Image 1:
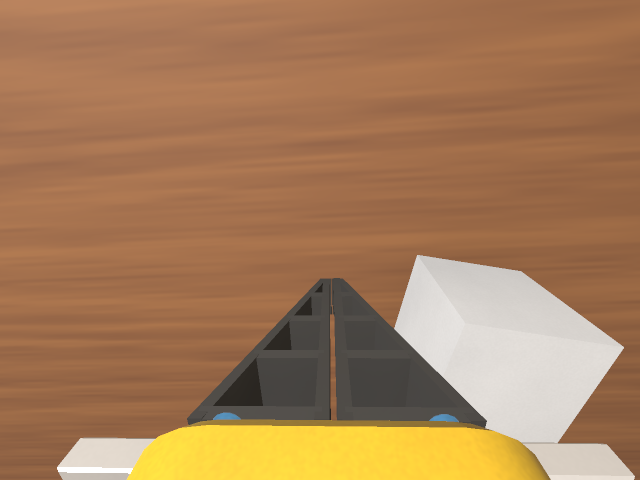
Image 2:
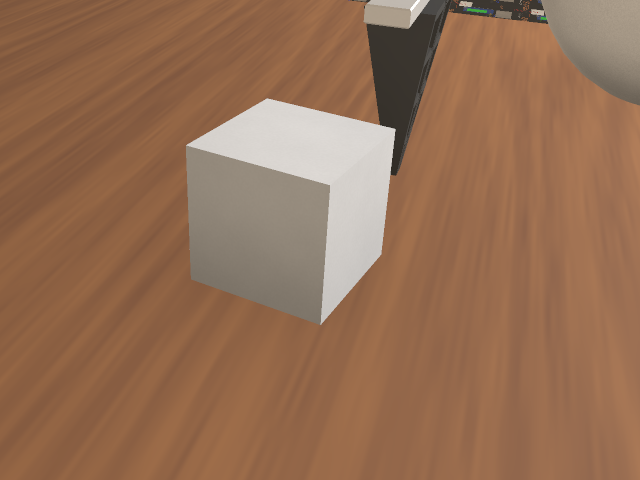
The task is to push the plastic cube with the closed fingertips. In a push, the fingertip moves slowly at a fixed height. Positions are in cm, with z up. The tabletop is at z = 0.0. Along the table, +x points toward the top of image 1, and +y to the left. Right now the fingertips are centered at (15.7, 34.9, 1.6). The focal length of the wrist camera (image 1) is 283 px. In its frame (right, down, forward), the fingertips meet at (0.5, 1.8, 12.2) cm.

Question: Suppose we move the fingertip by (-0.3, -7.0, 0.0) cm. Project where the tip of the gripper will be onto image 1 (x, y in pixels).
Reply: (496, 291)

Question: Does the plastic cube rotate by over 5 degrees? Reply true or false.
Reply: true
